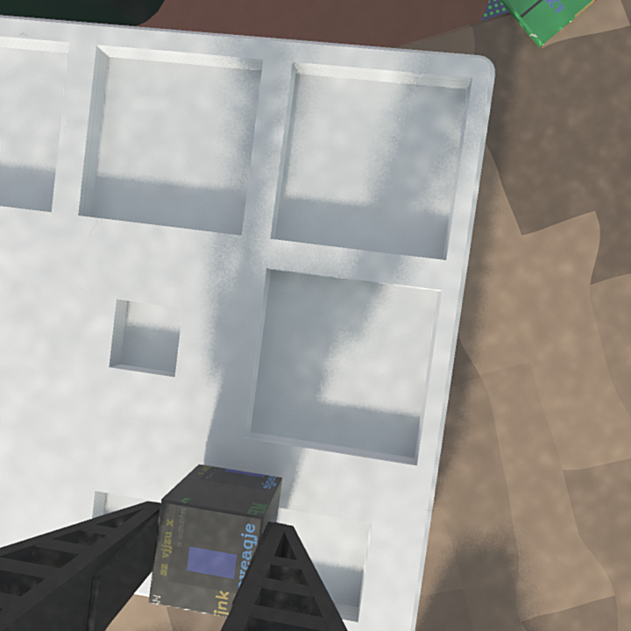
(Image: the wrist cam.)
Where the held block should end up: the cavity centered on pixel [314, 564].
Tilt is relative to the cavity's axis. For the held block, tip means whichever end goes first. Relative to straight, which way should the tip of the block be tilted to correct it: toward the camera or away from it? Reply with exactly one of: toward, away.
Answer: toward
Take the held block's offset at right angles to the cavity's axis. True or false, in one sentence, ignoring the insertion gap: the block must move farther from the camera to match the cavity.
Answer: True, it must move farther from the camera.
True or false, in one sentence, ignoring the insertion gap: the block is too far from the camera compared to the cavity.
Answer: False, it is not too far from the camera.
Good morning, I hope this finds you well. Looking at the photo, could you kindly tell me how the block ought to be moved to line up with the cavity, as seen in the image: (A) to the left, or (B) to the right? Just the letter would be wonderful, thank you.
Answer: B
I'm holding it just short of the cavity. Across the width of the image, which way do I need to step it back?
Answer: To the right.
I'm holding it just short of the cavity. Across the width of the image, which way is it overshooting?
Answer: To the left.
